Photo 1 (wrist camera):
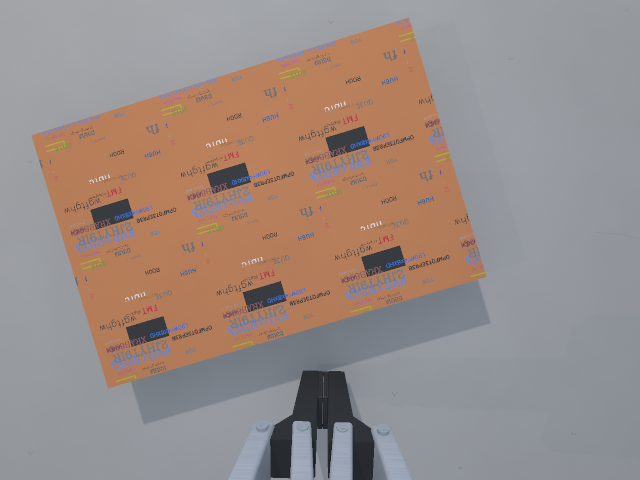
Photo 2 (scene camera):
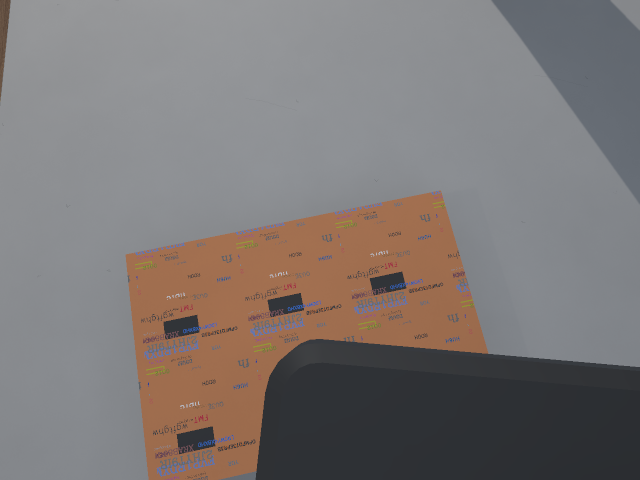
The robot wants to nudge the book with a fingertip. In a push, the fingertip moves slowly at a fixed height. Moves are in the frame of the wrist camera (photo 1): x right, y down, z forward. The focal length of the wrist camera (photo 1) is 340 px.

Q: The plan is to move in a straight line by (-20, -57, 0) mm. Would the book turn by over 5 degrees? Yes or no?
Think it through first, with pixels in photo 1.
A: The push goes from (323, 385) to (282, 272).
In photo 1, it goes mostly up.
The center of mass is at (260, 207).
The push's line passes through the center of mass.
Pushing up, through the center of mass, slides it with almost no turn.
Answer: No
